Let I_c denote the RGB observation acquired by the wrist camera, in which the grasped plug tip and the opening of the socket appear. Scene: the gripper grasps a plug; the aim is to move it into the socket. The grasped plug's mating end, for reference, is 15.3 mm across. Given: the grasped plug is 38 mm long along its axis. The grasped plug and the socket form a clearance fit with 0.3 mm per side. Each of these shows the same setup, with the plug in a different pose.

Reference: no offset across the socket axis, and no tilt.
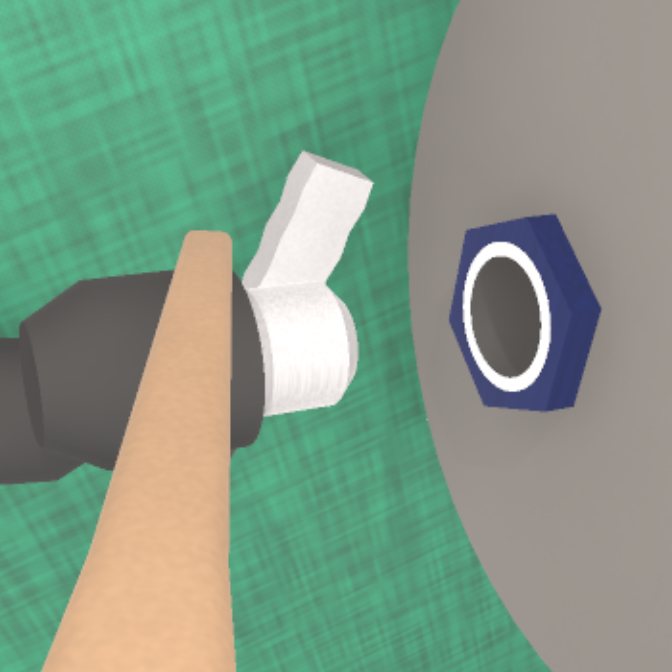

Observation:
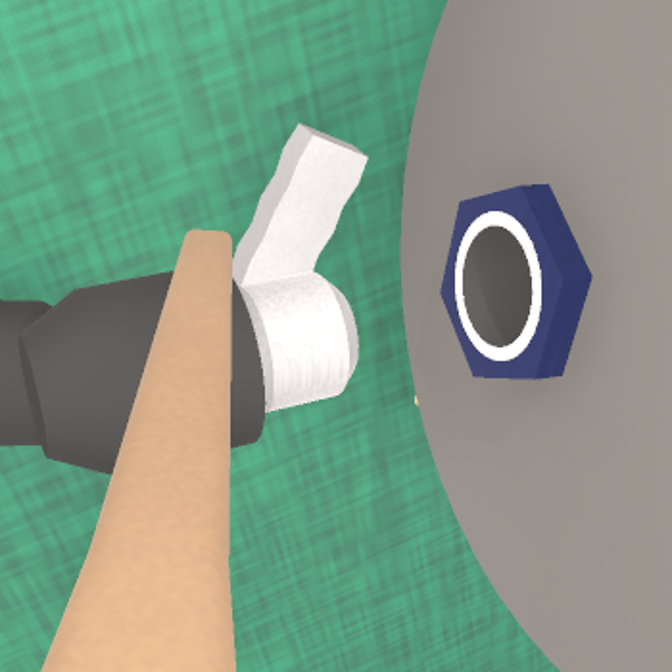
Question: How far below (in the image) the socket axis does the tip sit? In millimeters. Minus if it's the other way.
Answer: 3
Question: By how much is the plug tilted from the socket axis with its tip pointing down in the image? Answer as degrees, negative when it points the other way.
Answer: -6
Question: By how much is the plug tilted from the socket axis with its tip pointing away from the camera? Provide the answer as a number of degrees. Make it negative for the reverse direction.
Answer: -3
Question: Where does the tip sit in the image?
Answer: [339, 330]
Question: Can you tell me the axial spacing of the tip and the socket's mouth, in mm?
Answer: 24

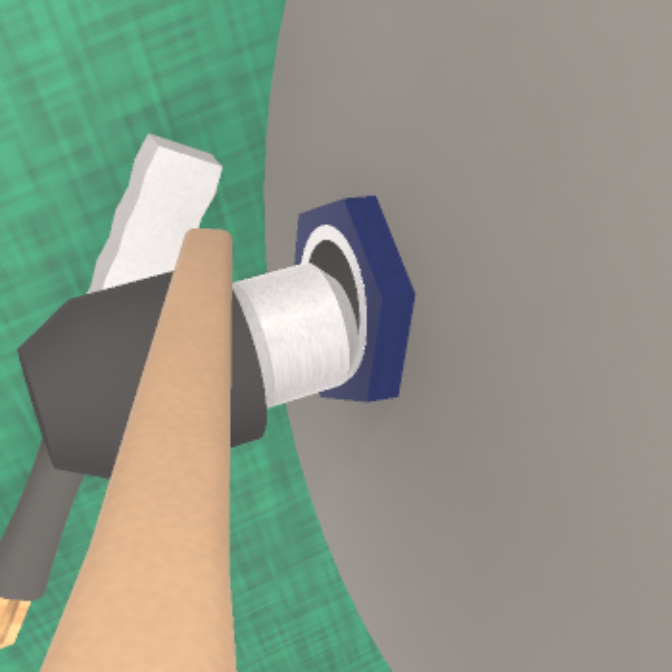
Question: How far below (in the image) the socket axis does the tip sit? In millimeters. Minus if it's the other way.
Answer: 2
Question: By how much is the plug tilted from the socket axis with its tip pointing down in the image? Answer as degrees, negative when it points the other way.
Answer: -8
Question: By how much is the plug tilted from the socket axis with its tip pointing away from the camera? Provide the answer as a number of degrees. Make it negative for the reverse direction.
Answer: -4
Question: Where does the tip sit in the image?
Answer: [339, 319]
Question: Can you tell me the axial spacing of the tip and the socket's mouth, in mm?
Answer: 1

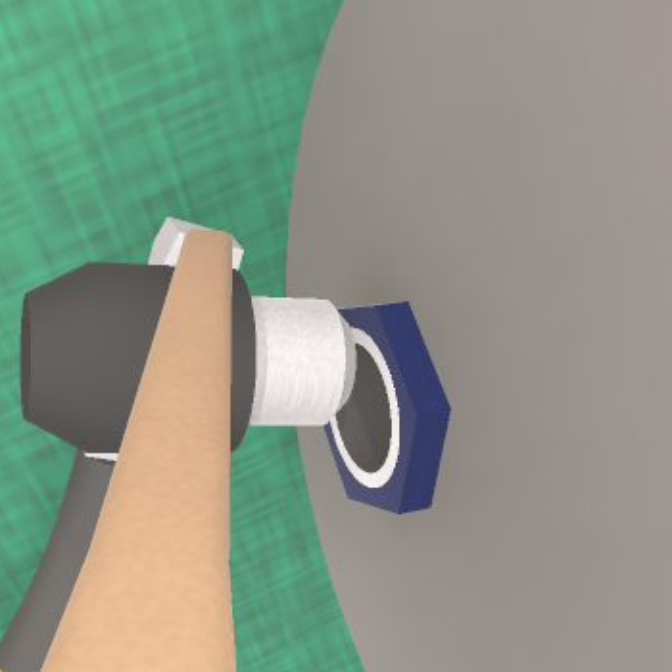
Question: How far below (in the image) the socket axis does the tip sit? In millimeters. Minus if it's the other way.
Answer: -6
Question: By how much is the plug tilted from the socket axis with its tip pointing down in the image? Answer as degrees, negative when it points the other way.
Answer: 9
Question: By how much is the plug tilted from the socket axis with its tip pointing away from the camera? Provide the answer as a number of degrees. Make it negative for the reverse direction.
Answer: -1
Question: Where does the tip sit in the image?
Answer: [338, 362]
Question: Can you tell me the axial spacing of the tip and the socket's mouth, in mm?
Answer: 1

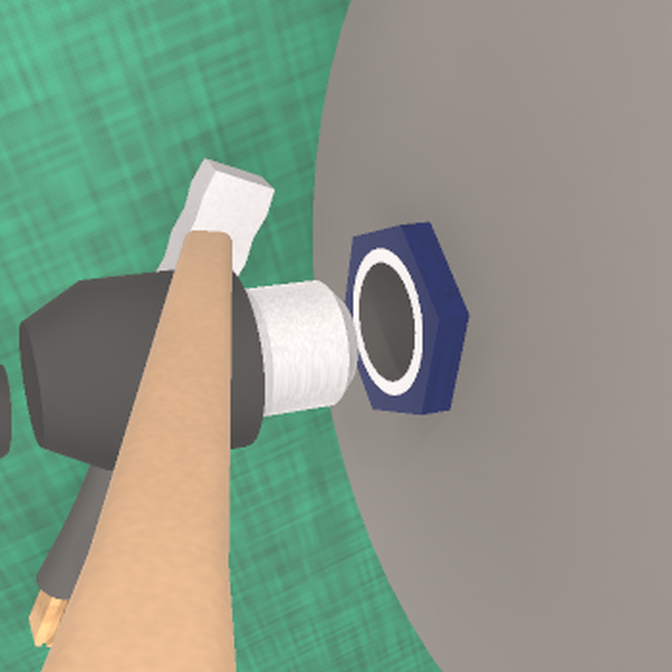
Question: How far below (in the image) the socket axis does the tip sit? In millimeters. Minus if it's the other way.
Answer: 1
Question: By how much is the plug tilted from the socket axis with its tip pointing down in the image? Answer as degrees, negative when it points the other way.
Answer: 0
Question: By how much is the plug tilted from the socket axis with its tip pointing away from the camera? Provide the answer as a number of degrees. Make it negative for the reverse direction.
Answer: 0
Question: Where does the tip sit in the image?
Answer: [338, 340]
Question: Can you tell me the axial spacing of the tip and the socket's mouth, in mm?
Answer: 11

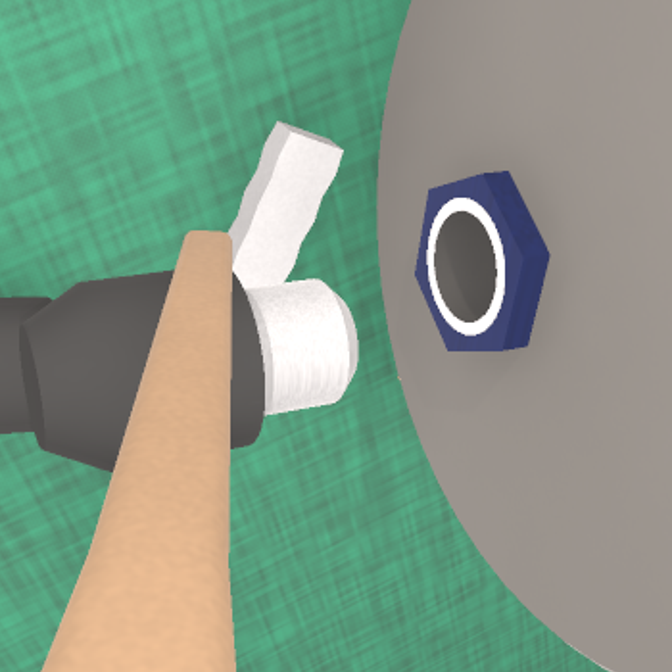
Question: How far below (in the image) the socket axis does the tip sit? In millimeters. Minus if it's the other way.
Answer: 7
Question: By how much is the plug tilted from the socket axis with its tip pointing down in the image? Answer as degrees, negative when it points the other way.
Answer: 0
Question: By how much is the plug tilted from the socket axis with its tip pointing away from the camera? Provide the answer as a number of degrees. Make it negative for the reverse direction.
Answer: -2
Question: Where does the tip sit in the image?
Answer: [338, 338]
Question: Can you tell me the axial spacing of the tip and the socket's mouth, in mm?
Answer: 27

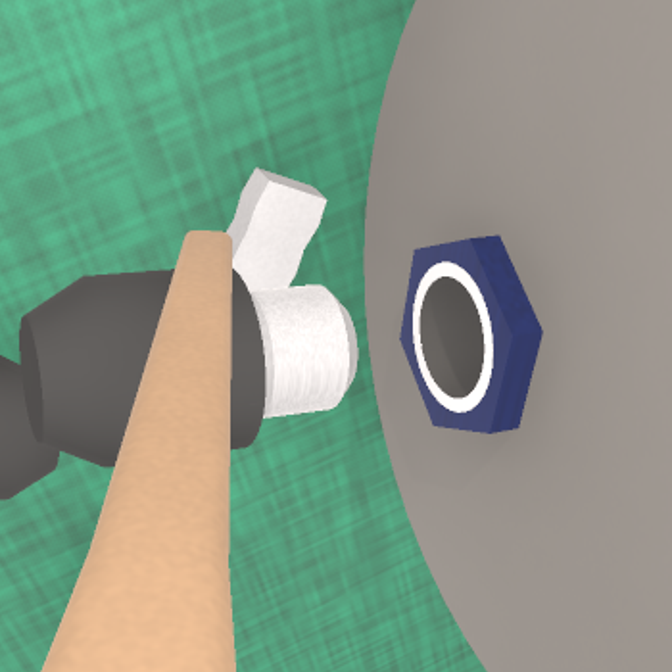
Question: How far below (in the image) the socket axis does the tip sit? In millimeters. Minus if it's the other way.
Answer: -1
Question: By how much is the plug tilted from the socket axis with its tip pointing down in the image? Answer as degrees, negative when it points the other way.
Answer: 2
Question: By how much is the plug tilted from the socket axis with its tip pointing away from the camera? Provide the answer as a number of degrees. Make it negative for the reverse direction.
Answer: 1
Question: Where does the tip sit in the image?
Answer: [337, 345]
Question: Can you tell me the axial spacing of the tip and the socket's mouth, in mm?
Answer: 17

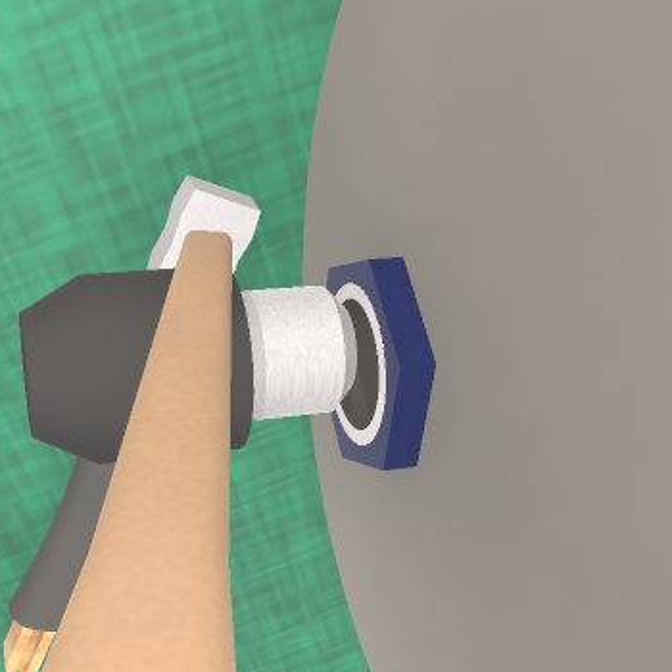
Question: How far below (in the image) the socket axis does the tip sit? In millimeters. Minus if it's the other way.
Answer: -2
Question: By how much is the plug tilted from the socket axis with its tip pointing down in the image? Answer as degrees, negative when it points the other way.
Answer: 0
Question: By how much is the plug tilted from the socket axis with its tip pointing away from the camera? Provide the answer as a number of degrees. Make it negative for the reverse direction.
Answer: 0
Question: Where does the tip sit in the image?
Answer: [341, 347]
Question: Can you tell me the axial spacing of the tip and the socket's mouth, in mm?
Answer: 1
